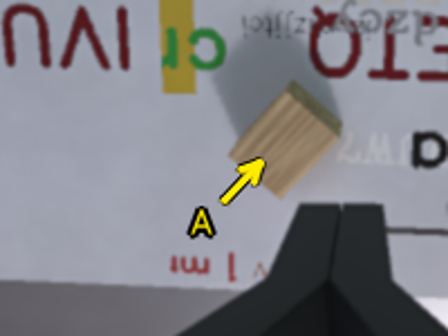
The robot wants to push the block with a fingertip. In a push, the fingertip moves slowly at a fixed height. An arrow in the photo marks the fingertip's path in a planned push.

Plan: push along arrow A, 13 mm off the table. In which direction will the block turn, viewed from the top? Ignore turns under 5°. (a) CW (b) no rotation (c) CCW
b
